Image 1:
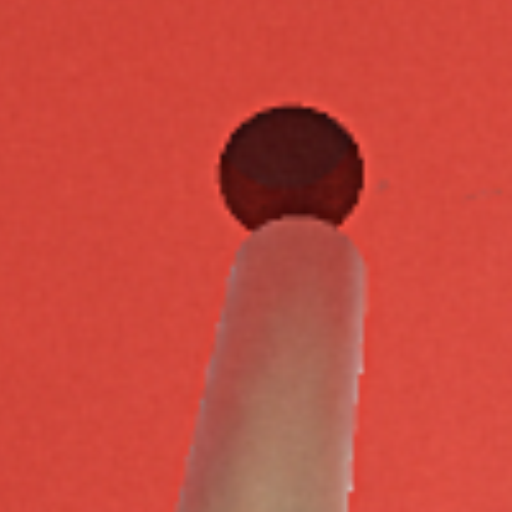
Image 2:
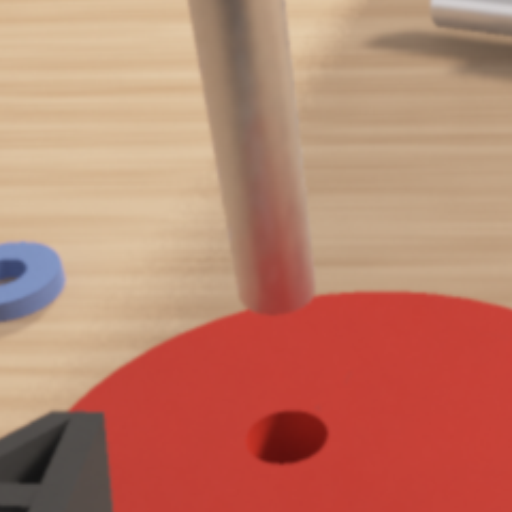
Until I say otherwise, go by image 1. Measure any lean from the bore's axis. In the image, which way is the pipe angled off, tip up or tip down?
Tip up
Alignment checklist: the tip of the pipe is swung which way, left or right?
right
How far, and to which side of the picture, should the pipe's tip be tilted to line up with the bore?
4.5° to the left
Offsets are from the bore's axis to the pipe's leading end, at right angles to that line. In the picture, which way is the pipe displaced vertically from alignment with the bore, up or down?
Down
